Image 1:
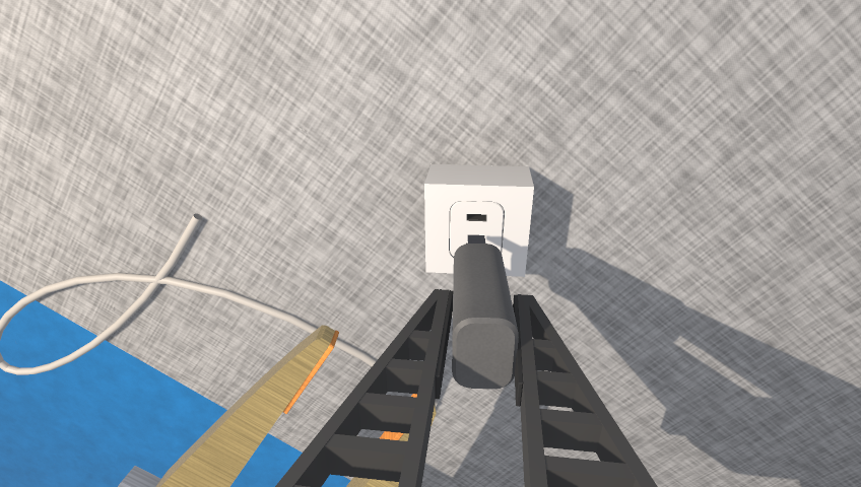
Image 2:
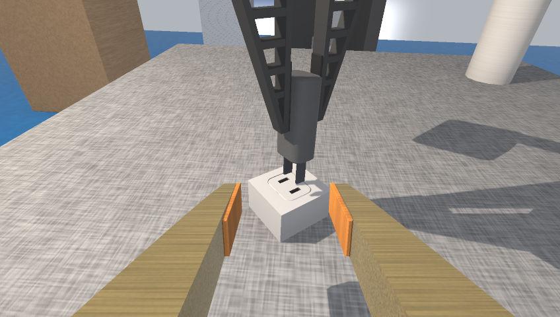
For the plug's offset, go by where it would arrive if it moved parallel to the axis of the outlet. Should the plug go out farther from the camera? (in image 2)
Yes
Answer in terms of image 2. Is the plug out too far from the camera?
No
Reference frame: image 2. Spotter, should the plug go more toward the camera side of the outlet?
No
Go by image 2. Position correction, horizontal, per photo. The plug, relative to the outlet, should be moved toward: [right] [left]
Left
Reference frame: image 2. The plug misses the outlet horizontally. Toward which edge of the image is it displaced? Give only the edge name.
right
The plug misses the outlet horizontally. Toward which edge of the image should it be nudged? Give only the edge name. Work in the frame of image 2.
left
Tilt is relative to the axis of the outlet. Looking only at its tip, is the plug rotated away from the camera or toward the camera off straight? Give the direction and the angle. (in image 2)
Toward the camera, 5°
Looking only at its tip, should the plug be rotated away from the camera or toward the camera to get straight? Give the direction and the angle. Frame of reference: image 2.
Away from the camera, 5°
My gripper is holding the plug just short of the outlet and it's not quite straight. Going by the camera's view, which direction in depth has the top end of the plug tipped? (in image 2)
Away from the camera
